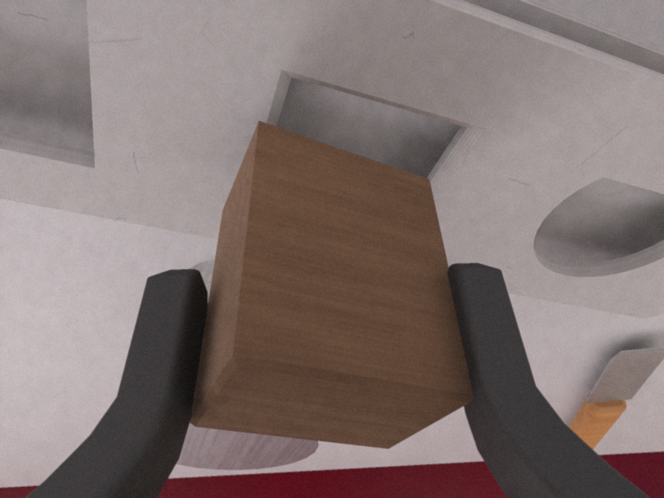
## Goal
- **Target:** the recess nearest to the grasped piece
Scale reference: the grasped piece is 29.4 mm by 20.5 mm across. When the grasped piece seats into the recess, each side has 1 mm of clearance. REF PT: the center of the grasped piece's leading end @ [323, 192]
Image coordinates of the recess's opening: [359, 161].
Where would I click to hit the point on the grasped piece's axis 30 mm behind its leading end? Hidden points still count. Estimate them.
[326, 353]

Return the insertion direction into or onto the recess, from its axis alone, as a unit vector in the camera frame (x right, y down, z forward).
[-0.03, -0.78, 0.62]

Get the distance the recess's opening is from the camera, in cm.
8.8 cm

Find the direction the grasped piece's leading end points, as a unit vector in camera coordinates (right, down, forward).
[-0.03, -0.78, 0.62]

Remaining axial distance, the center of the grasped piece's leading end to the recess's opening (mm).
6.8 mm

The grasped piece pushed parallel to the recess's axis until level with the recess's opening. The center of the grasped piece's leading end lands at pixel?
[322, 165]

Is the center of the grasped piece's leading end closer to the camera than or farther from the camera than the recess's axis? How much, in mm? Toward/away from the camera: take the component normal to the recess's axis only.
farther, 0.3 mm

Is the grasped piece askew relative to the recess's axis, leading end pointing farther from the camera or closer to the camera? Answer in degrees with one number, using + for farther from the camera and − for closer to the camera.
0

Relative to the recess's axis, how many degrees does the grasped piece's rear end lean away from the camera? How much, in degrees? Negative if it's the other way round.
0

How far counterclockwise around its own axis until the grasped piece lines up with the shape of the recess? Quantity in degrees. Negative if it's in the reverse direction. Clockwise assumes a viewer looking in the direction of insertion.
6

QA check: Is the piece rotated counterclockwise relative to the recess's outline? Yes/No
No

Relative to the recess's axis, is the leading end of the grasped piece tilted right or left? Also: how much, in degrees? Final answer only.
0°

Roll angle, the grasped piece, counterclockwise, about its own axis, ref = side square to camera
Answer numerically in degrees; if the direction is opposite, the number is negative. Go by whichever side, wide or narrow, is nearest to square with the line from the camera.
-25

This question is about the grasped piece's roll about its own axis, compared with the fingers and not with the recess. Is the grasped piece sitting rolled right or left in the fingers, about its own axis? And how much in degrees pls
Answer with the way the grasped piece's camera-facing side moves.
right, 25°

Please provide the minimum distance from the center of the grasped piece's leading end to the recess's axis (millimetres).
6.7 mm
